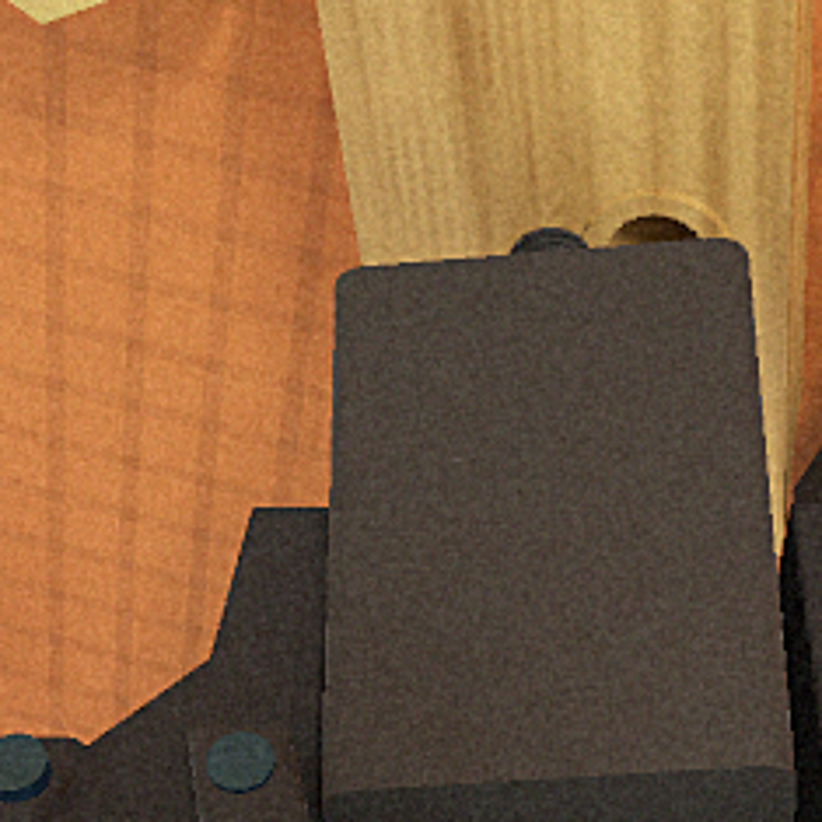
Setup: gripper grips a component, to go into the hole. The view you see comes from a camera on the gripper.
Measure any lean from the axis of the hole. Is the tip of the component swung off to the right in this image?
No.

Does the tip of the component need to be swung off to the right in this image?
Yes.

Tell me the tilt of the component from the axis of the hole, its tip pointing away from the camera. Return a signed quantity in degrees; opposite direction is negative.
-4.5

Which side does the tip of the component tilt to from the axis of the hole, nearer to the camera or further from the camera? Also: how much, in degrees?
4.5° nearer
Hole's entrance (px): x=655, y=261
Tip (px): x=549, y=256
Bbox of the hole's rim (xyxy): [605, 218, 706, 302]
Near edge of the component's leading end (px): x=557, y=226
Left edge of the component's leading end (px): x=509, y=252
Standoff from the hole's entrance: 3 mm
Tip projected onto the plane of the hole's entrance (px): x=554, y=241
